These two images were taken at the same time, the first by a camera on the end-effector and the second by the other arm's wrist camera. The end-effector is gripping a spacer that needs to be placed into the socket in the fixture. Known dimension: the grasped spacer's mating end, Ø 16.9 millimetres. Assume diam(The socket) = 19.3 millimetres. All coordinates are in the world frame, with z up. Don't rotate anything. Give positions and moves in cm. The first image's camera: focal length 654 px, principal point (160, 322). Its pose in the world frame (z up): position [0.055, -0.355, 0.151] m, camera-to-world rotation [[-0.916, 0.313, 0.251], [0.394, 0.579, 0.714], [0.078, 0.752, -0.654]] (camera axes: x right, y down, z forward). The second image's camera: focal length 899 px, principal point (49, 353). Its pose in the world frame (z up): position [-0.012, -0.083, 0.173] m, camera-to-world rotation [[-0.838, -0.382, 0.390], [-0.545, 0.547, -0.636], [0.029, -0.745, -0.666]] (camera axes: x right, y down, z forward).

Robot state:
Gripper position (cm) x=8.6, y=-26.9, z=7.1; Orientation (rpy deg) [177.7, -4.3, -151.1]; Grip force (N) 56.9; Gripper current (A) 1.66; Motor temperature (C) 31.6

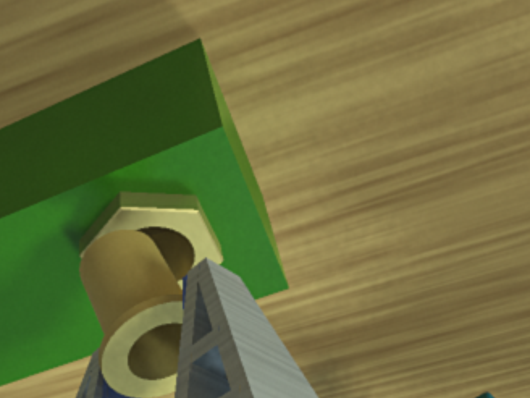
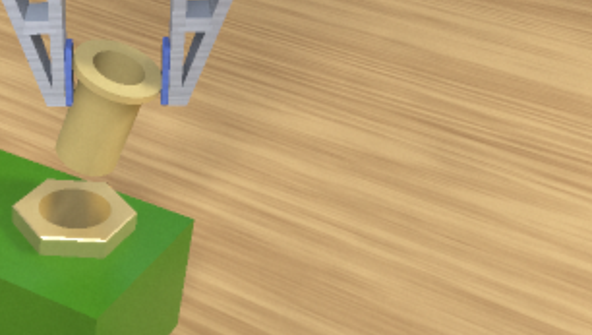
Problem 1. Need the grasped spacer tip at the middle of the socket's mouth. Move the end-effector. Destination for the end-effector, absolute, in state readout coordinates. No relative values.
x=8.2, y=-25.8, z=6.1

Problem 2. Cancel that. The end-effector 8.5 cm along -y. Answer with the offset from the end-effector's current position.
x=0.0, y=-8.5, z=0.0

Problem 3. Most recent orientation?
[177.7, -4.3, -151.1]
